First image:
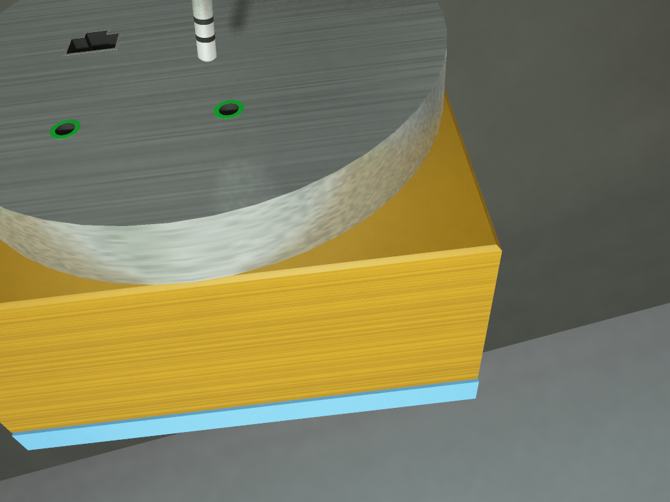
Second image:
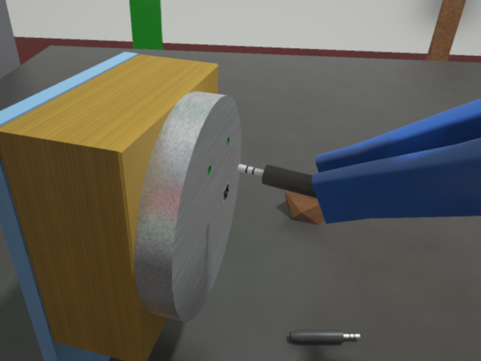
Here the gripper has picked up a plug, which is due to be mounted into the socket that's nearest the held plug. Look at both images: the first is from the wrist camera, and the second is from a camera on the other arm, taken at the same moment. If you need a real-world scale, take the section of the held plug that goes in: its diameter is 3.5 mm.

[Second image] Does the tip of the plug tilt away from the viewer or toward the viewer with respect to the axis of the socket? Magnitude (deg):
away, 7.1°
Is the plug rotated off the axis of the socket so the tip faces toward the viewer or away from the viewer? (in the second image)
away
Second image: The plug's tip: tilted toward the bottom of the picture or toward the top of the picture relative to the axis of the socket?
up
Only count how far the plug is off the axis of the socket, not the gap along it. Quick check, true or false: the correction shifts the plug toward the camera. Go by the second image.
False
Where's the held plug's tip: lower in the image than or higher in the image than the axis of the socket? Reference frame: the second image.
higher
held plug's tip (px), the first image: (207, 58)
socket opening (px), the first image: (228, 109)
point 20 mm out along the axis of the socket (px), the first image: (206, 21)
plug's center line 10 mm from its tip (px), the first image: (202, 7)
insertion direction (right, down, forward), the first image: [0.08, 0.65, 0.76]
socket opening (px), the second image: (209, 169)
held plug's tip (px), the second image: (238, 167)
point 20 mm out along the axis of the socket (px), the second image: (248, 176)
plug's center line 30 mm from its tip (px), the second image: (297, 182)
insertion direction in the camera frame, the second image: [-0.97, -0.17, 0.18]
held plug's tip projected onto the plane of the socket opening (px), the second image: (210, 162)
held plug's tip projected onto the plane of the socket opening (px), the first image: (224, 120)
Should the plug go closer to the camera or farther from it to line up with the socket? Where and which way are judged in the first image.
Farther
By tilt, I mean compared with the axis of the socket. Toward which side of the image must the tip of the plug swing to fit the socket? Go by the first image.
Right
